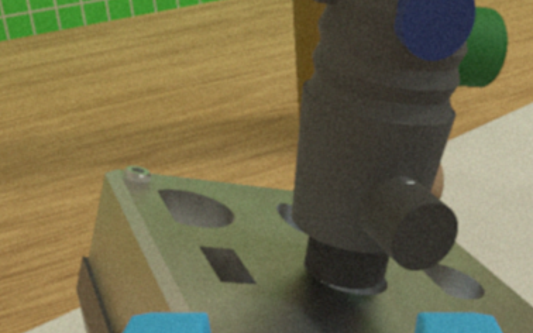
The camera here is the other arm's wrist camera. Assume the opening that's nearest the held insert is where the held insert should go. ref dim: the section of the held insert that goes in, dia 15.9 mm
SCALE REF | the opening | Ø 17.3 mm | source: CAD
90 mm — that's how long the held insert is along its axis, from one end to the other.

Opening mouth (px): (345, 273)
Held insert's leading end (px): (344, 269)
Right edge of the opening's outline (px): (387, 286)
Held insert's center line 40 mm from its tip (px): (386, 66)
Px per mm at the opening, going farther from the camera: 2.0
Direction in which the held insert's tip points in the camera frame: [-0.17, 0.89, 0.42]
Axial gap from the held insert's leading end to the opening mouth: 1.6 mm
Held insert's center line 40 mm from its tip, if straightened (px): (409, 69)
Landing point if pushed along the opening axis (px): (342, 276)
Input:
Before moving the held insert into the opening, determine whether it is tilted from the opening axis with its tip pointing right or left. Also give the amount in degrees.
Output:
Right, 6°
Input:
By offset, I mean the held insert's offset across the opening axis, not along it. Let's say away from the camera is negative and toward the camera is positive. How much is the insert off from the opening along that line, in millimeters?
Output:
+2.5 mm
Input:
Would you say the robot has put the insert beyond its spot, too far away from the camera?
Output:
No
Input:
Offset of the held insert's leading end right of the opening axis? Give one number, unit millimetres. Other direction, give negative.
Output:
-0.5
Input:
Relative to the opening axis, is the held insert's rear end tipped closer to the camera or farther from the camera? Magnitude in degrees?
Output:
Closer, 4°
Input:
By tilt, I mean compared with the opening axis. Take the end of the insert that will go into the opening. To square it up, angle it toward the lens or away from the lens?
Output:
Toward the lens
